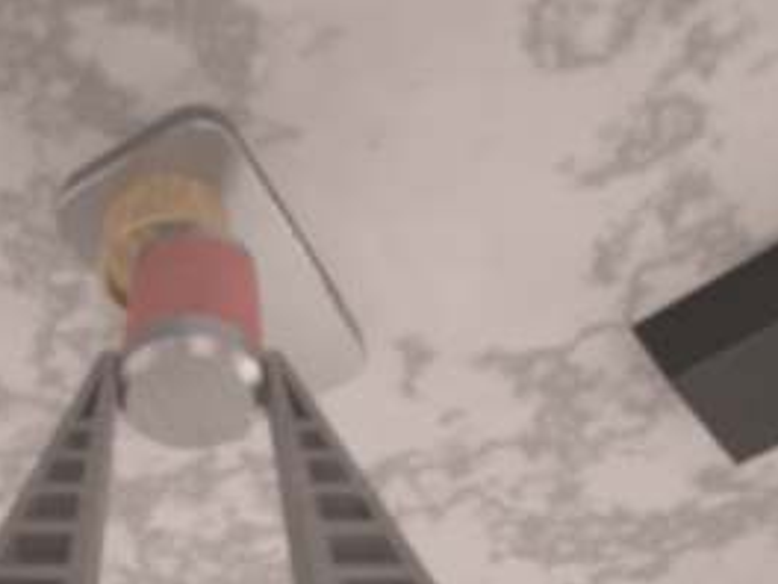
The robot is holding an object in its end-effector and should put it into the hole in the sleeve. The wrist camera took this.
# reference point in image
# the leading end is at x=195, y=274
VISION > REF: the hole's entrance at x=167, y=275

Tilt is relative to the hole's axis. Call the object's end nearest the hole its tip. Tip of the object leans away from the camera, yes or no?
Yes
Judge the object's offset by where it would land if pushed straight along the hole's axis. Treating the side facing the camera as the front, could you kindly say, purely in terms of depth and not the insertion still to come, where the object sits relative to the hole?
In front of it
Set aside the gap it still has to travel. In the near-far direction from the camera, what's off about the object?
It's too near the camera.
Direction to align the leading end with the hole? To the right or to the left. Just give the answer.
left
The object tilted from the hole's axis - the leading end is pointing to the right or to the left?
right
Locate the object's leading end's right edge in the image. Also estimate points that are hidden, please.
x=247, y=275
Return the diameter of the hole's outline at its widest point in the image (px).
126
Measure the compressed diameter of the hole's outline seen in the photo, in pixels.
104
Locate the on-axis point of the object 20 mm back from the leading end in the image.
x=192, y=334
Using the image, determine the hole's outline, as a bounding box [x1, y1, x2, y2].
[104, 220, 229, 324]
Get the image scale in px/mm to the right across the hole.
4.8
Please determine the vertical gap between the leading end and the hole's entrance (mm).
5.1
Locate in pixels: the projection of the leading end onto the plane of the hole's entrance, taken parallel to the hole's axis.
x=194, y=260
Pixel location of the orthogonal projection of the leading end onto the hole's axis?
x=167, y=289
